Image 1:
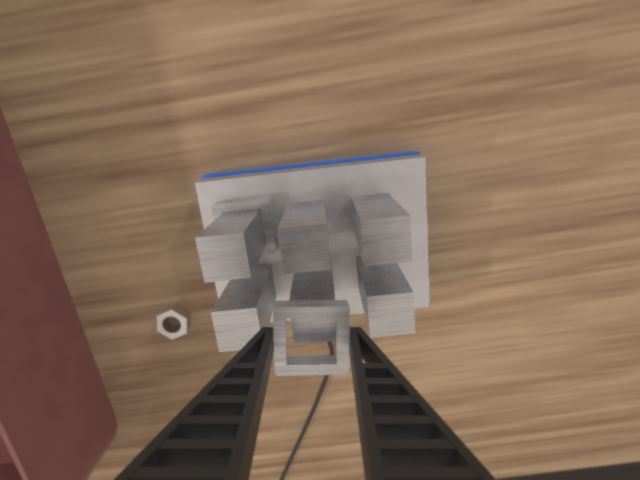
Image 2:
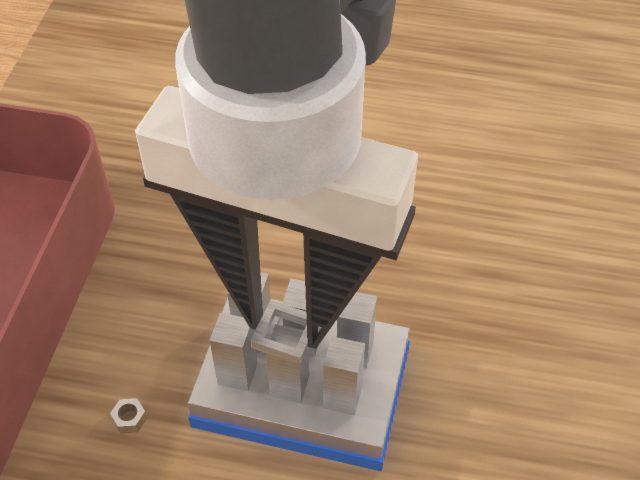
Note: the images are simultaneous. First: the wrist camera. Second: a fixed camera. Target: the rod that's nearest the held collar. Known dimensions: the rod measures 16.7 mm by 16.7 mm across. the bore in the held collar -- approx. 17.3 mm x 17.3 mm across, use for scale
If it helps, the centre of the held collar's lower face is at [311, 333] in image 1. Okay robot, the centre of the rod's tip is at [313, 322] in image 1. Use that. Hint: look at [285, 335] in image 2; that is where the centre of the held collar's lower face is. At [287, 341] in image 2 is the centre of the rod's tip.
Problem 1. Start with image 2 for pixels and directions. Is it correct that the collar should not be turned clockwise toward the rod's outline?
Yes
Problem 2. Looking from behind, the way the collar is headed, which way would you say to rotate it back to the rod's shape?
Counterclockwise.
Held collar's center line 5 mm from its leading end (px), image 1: [311, 340]
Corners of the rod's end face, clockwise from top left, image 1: [288, 304], [334, 299], [338, 340], [294, 344]
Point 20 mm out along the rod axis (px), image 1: [312, 354]
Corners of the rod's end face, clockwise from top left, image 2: [275, 324], [308, 331], [299, 360], [265, 352]
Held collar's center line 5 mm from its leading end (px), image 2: [285, 329]
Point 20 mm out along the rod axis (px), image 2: [286, 319]
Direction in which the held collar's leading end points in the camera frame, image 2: [-0.05, 0.63, 0.78]
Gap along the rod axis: 6 mm
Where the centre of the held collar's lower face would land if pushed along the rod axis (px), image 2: [285, 342]
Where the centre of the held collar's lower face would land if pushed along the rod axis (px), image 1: [311, 324]
